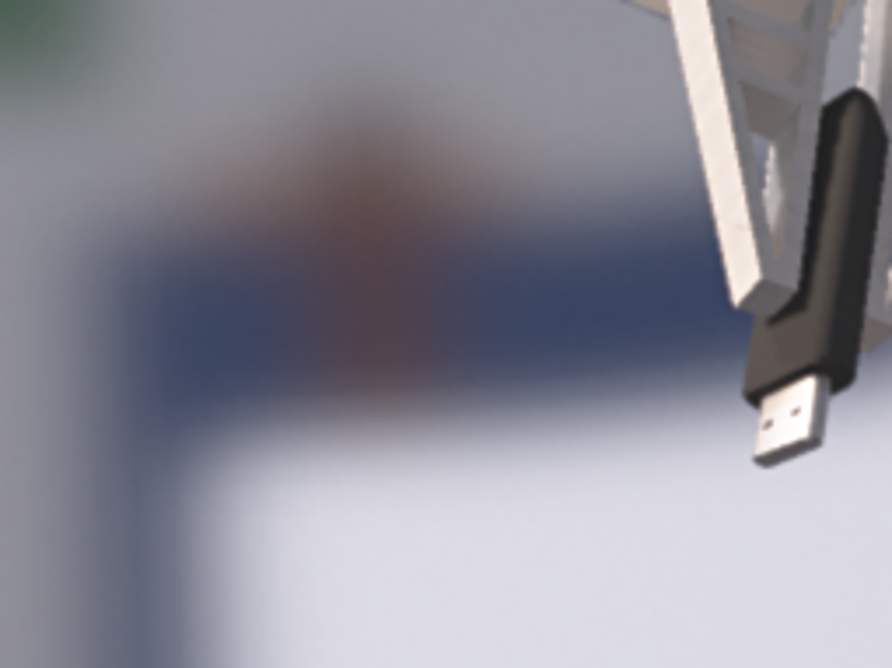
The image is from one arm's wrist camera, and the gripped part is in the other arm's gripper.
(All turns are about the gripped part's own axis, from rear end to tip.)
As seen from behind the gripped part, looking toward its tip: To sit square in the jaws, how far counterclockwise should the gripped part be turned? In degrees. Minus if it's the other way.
-17
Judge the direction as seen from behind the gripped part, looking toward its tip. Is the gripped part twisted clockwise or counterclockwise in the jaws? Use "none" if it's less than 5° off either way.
counterclockwise
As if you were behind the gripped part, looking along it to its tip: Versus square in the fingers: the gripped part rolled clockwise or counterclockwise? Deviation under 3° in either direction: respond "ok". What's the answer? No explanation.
counterclockwise
